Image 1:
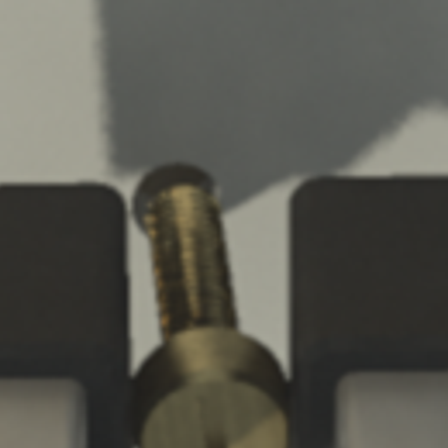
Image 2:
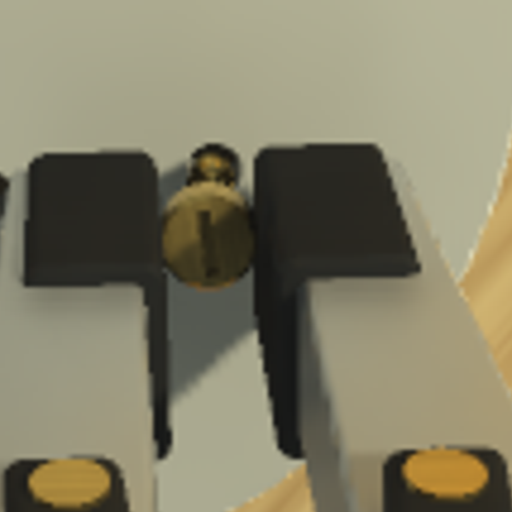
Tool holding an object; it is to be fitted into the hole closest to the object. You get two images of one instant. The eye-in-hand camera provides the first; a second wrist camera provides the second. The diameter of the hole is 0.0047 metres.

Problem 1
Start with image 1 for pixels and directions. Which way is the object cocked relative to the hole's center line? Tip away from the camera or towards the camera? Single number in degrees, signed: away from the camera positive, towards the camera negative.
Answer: -8
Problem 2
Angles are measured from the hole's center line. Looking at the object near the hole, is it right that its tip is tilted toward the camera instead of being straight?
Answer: Yes
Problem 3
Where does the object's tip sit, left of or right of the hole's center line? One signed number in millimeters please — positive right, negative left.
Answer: 0.3
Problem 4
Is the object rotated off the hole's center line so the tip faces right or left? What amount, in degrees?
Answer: right, 1 degree
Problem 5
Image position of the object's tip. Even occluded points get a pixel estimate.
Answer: [184, 216]
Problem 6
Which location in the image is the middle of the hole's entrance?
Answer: [176, 204]
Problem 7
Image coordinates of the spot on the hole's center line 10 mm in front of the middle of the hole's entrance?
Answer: [191, 292]
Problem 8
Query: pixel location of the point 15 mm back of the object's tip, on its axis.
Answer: [207, 389]
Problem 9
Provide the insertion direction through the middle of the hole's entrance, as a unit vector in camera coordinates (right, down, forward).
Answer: [-0.04, -0.52, 0.85]
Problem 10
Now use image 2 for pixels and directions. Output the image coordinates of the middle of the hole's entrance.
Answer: [214, 169]
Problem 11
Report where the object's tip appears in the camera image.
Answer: [211, 176]
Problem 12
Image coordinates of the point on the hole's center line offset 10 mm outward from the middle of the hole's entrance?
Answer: [213, 217]
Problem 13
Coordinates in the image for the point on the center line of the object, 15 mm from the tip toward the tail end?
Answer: [208, 228]
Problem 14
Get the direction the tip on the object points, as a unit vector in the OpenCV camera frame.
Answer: [0.12, -0.19, 0.97]
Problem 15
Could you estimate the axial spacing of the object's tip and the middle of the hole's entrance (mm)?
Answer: 1.5 mm
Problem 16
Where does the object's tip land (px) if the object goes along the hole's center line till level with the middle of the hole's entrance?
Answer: [211, 169]
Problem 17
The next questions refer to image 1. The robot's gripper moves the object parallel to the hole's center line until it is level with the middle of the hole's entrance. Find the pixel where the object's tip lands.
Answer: [181, 203]
